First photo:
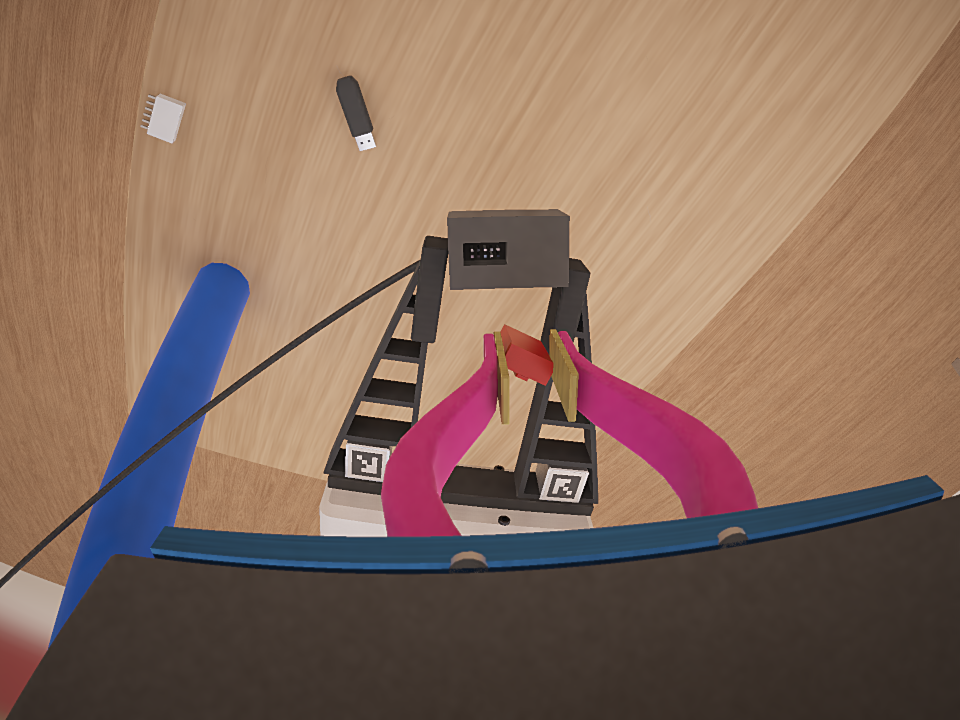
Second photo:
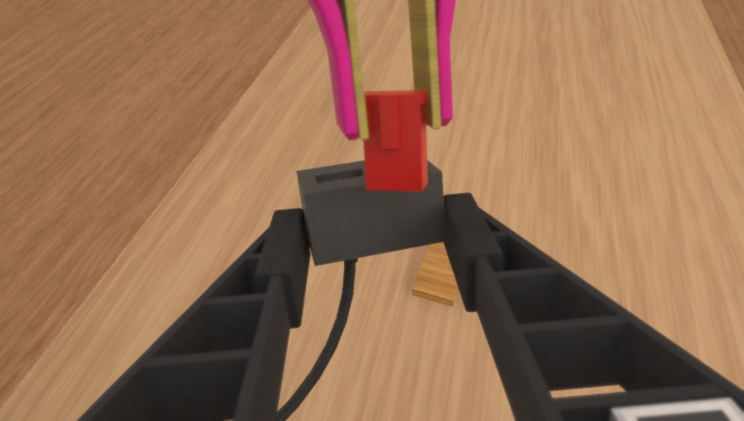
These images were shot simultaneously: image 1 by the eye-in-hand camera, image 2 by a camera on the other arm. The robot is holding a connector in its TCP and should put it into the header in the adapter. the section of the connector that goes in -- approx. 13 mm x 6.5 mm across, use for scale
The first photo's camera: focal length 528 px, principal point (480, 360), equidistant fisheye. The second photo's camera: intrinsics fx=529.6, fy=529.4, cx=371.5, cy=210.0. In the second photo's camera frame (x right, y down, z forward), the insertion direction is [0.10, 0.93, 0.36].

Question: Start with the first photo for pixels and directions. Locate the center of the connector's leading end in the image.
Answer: (517, 341)
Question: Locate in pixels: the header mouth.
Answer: (485, 253)
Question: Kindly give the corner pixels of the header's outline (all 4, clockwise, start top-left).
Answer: (462, 243), (507, 242), (507, 264), (463, 265)
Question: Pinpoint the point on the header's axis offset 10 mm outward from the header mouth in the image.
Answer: (486, 260)
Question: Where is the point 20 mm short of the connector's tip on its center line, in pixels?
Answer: (528, 363)
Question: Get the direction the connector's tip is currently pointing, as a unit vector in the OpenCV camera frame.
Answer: [-0.08, -0.34, 0.94]
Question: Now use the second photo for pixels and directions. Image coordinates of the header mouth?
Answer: (340, 175)
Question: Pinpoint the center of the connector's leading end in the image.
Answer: (397, 187)
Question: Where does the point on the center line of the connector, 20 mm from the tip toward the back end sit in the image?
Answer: (393, 99)
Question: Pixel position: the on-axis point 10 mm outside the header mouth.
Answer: (335, 140)
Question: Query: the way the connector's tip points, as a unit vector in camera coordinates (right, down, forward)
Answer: [0.06, 0.94, 0.33]
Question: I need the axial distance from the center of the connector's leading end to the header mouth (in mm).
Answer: 3.6 mm
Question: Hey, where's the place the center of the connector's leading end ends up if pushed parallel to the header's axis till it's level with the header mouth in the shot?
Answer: (398, 201)
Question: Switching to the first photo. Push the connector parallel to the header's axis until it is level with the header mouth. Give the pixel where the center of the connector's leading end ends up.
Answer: (516, 337)
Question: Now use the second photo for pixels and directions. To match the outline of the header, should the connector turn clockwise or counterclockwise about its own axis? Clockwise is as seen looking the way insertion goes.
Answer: counterclockwise
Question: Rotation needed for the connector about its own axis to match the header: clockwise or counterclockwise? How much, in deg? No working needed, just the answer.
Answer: counterclockwise, 28°
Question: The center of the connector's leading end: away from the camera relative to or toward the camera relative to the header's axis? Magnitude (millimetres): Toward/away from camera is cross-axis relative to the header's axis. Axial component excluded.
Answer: toward, 25.3 mm
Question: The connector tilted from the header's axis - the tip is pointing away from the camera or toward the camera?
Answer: toward
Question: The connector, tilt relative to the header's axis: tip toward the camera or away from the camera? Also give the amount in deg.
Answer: toward, 2°
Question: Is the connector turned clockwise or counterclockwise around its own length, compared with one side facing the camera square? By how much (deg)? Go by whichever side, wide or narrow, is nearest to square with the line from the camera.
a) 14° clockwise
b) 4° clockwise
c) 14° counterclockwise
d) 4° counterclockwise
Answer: a
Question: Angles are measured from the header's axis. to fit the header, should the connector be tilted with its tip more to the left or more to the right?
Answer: right
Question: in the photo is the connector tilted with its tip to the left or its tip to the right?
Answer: left
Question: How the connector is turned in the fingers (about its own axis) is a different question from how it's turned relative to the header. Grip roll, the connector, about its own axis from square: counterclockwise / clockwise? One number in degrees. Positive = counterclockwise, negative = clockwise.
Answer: -28
